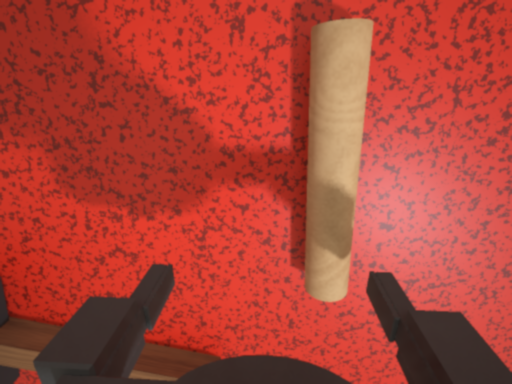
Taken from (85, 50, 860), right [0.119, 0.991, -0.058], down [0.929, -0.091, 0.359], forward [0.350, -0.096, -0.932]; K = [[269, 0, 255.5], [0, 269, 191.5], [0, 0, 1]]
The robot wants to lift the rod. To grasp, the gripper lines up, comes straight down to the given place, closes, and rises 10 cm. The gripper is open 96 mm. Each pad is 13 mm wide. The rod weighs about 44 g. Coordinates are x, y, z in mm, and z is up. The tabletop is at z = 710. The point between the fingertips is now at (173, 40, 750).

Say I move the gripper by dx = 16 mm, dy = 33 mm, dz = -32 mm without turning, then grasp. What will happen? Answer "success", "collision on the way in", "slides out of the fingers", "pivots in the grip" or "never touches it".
success

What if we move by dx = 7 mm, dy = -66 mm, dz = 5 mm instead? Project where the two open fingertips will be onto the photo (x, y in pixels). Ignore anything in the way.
(53, 299) and (235, 306)
